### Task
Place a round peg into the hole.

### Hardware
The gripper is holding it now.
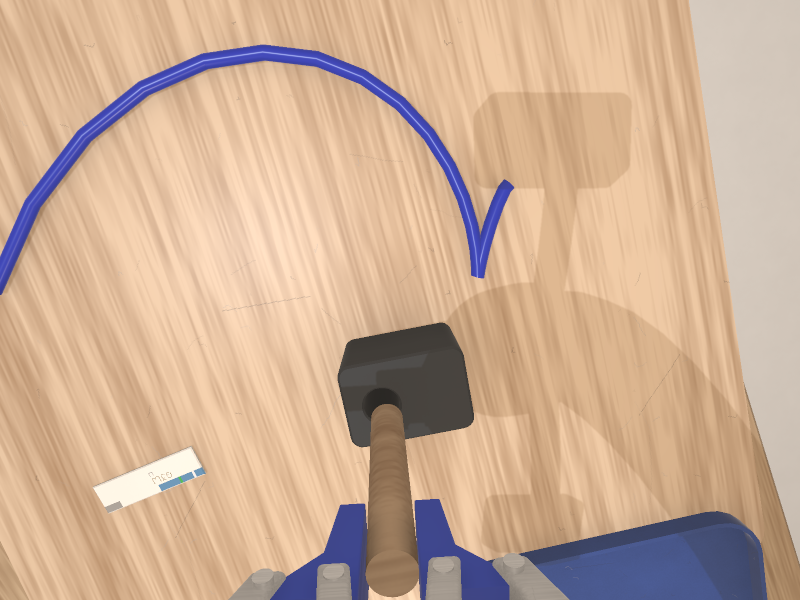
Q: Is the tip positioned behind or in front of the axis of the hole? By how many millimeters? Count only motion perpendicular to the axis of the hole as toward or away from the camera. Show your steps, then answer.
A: Tip at (386, 418), hole at (382, 405)
Gap along the axis ≈ 9.7 mm
Pushed straight in, it lands at (386, 409)
Its miss has a component of 3.5 px away from the viewer
Scale that way ≈ 2.13 px/mm
Offset = 3.5 / 2.13 = 1.6 mm
Answer: 1.6 mm behind
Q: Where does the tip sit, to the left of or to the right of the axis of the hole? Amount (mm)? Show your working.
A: Tip at (386, 418), hole at (382, 405)
Gap along the axis ≈ 9.7 mm
Pushed straight in, it lands at (386, 409)
Its miss has a component of 5.0 px to the right
Scale that way ≈ 2.27 px/mm
Offset = 5.0 / 2.27 = 2.2 mm
Answer: 2.2 mm right
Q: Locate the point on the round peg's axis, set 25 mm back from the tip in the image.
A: (388, 447)
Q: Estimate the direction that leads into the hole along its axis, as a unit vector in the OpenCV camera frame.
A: [-0.03, -0.19, 0.98]
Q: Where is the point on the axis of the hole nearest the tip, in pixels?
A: (381, 415)
